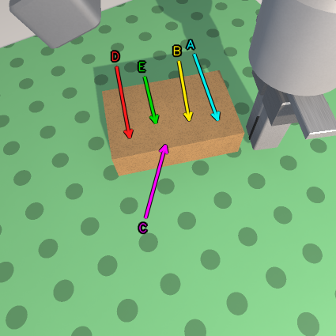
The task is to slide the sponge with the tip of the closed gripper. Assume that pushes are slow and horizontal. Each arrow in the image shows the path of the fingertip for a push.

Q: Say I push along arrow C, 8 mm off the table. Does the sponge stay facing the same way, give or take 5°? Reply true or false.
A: true
